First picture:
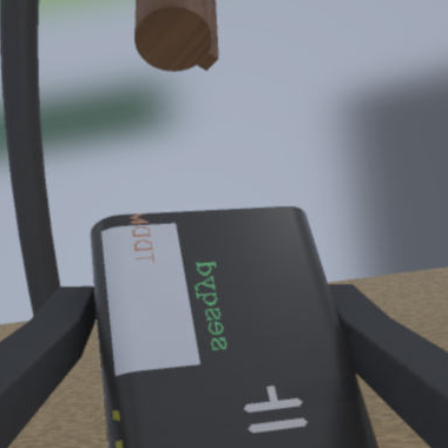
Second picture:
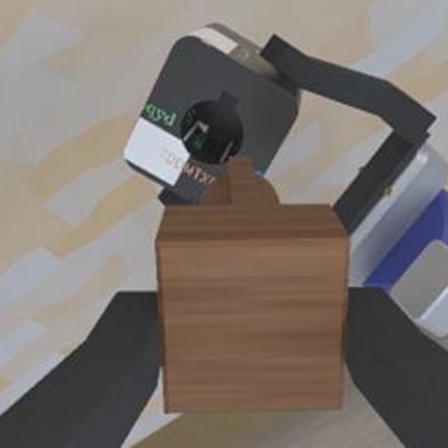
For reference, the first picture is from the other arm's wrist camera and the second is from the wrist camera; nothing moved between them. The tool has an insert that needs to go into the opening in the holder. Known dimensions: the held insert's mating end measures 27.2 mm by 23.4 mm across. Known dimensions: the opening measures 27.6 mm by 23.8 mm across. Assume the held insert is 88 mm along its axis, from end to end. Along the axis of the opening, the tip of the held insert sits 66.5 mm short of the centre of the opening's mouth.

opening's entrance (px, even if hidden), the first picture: (193, 263)
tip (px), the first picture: (173, 41)
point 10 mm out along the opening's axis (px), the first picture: (188, 233)
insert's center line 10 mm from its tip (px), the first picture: (173, 17)
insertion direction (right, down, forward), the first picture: [0.15, 0.88, -0.44]
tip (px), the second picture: (240, 210)
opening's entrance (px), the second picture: (211, 133)
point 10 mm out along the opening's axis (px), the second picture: (207, 139)
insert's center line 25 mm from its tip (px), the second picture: (242, 233)
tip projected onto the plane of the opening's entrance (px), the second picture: (259, 155)
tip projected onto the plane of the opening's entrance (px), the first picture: (211, 221)
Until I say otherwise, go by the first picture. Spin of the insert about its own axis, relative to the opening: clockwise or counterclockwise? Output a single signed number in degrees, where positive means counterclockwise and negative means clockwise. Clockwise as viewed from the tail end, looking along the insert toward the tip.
29
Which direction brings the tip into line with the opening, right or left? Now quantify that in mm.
7 mm left
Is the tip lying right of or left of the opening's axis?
right
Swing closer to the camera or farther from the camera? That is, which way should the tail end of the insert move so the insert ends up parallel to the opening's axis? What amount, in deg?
3° farther
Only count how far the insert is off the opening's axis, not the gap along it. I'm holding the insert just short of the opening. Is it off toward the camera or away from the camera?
It's off toward the camera.
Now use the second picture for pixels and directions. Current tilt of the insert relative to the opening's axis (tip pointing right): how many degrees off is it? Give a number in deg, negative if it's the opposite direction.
-8
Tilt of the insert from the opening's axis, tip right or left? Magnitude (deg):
8° left
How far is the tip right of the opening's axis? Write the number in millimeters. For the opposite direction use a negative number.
18
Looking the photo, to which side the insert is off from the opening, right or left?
Right
